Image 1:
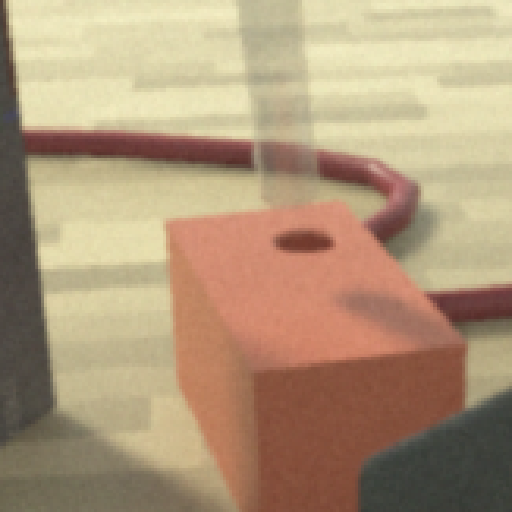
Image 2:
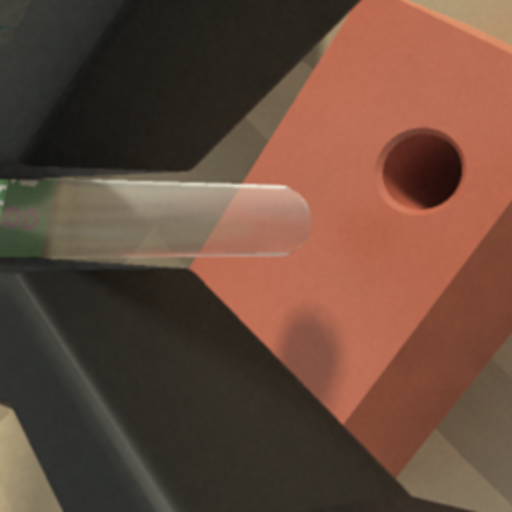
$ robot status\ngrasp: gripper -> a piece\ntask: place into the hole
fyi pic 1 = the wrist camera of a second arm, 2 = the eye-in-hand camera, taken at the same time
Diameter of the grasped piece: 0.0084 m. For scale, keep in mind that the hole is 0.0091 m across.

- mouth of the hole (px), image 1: (305, 240)
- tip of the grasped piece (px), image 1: (290, 197)
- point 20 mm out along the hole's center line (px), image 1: (302, 103)
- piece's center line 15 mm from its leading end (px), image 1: (279, 94)
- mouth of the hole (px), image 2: (418, 171)
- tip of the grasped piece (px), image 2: (284, 220)
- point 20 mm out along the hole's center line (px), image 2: (330, 152)
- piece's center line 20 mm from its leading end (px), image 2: (156, 219)
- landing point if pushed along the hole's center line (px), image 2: (330, 227)
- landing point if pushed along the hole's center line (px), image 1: (292, 270)

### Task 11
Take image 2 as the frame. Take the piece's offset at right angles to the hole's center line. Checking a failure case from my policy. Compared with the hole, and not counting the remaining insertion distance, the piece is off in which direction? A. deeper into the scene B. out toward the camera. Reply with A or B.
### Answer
A

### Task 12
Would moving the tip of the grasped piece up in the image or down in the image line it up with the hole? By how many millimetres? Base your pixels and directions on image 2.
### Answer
8 mm up

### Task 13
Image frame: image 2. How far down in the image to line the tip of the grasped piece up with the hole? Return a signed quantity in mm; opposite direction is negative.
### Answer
-8

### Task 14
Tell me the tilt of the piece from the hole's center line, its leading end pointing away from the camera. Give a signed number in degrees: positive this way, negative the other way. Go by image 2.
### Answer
-10

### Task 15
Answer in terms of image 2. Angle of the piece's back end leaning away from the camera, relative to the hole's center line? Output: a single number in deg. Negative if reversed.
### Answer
10
